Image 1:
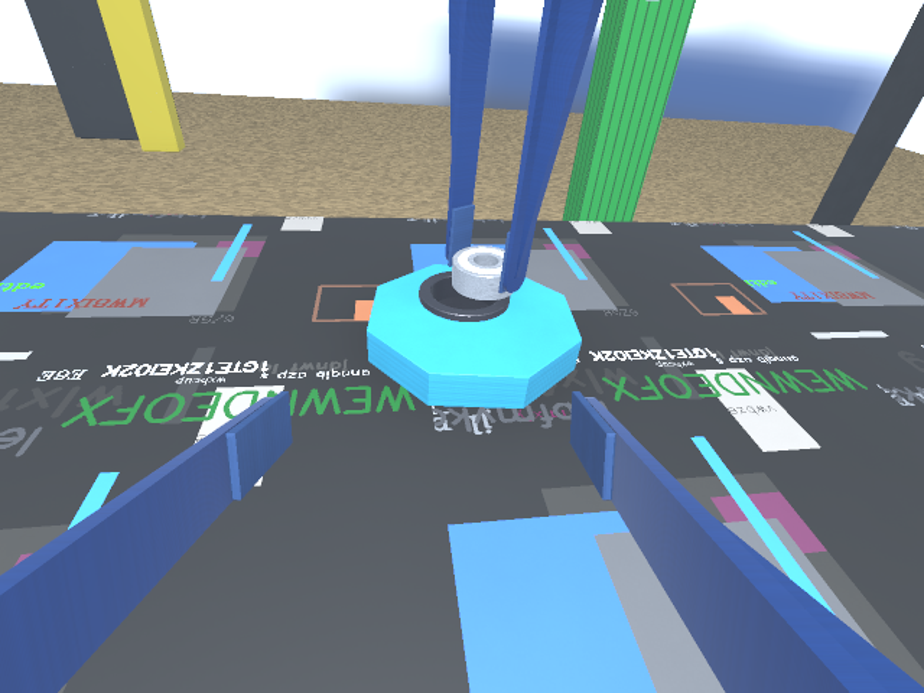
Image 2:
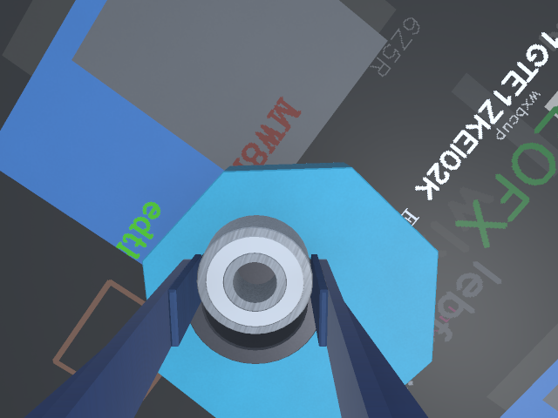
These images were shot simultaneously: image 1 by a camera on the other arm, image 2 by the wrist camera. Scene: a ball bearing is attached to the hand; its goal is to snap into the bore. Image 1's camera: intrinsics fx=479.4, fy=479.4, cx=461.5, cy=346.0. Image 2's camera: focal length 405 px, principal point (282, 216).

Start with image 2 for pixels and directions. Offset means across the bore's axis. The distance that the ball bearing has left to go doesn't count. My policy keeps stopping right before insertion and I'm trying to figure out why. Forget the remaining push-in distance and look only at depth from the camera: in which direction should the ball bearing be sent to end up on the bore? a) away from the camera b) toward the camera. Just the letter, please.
a
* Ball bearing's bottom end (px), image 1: (484, 283)
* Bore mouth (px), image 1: (464, 291)
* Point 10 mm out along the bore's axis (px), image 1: (466, 273)
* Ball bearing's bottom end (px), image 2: (257, 265)
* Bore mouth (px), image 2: (254, 302)
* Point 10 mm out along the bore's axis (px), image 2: (252, 316)
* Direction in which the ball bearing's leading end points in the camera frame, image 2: [-0.01, -0.26, 0.97]
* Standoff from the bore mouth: 0.8 mm
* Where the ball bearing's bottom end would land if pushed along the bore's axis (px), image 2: (257, 264)
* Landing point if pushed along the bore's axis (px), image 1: (483, 284)
